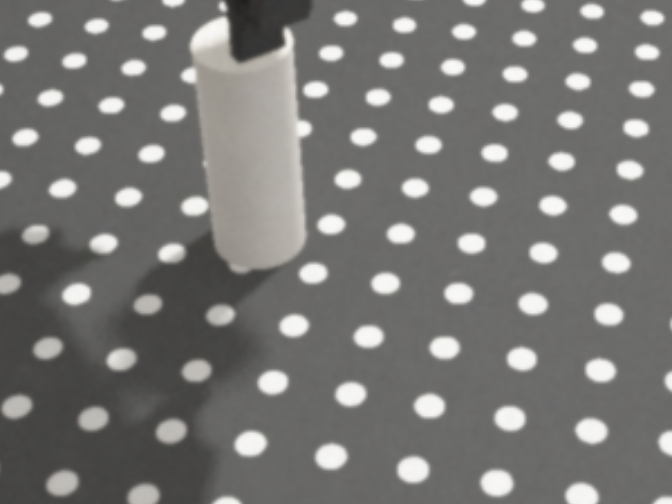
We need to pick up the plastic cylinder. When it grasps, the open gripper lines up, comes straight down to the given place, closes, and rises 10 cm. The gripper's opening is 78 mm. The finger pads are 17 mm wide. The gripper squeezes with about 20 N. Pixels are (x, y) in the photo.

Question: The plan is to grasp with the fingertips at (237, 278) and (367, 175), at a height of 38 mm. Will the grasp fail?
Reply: Yes.
